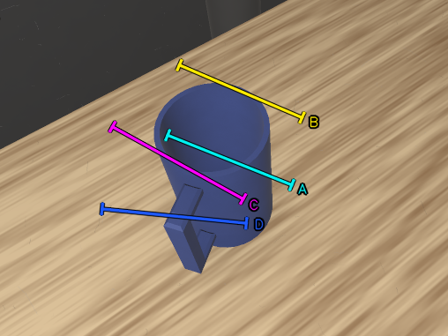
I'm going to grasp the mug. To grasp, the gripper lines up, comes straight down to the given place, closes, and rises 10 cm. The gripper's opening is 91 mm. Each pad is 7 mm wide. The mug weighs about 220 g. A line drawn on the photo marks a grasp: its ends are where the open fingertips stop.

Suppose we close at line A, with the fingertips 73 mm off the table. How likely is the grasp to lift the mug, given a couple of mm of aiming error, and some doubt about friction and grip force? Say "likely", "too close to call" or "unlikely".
likely
